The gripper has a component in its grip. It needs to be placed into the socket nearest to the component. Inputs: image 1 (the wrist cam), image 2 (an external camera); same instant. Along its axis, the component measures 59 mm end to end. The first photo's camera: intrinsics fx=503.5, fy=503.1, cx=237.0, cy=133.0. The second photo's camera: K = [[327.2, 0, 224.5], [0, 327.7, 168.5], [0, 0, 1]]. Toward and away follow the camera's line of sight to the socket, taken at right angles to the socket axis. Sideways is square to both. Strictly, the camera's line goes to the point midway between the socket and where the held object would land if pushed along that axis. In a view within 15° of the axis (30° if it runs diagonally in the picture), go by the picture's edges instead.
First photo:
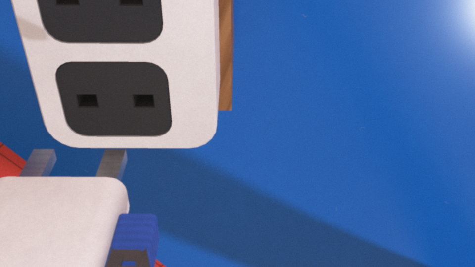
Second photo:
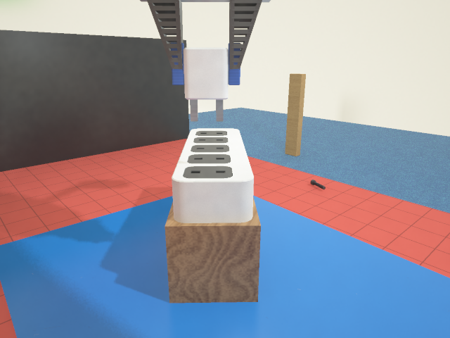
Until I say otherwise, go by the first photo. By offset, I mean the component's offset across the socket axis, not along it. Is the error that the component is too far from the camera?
No
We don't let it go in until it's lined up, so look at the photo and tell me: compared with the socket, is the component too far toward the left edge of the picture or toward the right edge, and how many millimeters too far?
Toward the left edge, 4 mm
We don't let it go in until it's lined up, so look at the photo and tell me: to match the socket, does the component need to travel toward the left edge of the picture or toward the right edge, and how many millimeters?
Toward the right edge, 4 mm
